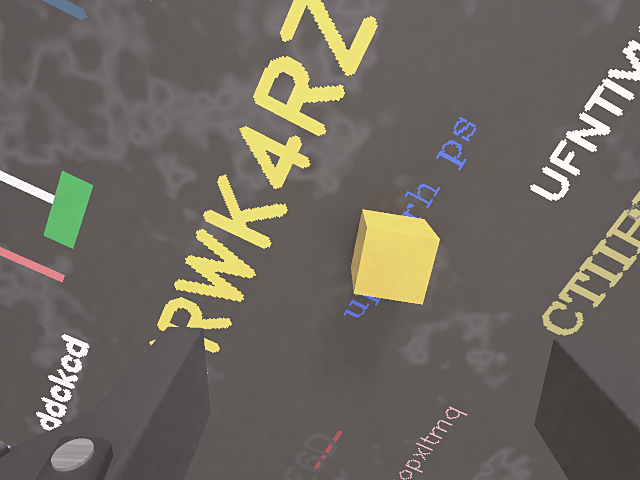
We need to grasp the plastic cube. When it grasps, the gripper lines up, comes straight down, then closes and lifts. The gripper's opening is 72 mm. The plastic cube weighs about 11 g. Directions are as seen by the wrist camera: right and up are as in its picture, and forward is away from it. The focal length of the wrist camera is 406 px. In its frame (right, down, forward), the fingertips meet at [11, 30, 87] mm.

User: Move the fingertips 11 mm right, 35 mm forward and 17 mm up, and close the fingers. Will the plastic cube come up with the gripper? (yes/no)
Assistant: no

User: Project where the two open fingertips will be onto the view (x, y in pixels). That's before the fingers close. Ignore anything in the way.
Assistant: [274, 280] and [515, 287]

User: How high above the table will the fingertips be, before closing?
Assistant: 34 mm
